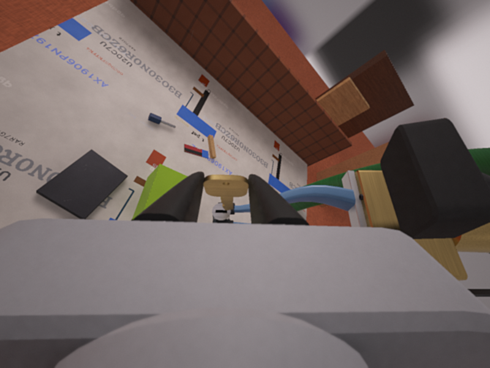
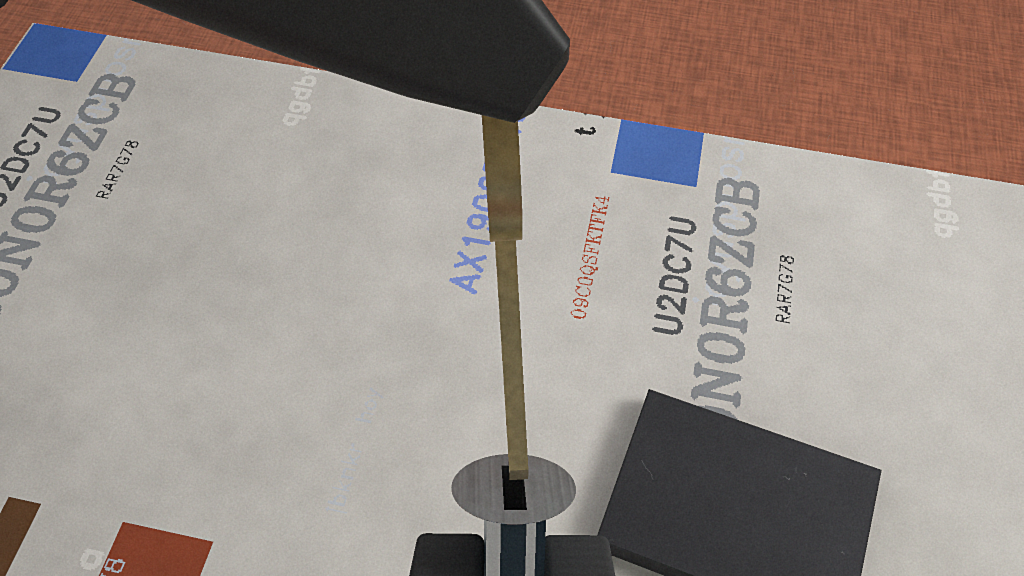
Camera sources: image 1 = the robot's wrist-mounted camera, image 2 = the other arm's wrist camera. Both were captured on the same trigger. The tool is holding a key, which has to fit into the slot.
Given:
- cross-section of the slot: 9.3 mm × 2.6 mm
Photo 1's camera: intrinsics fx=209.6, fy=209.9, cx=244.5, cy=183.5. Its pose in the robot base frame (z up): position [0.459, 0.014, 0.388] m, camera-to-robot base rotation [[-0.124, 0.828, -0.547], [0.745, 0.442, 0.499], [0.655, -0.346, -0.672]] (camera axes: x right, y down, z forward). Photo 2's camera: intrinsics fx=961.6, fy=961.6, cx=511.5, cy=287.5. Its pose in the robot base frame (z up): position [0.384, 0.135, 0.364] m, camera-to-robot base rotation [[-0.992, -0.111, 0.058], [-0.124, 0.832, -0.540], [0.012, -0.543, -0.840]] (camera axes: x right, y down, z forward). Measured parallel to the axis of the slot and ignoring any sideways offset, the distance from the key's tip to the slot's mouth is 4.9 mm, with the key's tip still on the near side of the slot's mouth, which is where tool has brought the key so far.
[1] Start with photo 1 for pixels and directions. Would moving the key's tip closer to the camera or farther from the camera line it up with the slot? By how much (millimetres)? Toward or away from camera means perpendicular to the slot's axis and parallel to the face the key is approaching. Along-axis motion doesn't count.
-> closer, 0.2 mm
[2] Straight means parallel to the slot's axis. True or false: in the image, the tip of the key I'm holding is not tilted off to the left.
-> True
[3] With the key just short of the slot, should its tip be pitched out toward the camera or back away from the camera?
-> Out toward the camera
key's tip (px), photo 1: (227, 208)
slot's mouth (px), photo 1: (221, 211)
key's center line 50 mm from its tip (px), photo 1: (226, 181)
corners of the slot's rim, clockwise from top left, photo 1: (215, 209), (227, 210), (227, 213), (215, 212)
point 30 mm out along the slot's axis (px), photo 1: (221, 194)
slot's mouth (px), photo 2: (513, 487)
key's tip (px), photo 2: (518, 473)
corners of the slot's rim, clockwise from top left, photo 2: (501, 466), (522, 465), (526, 510), (504, 510)
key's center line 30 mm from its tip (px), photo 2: (503, 214)
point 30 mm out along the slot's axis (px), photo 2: (518, 247)
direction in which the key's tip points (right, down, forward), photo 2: [0.05, 0.94, 0.34]
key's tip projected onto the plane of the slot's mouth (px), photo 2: (517, 510)
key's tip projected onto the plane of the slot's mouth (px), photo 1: (227, 211)
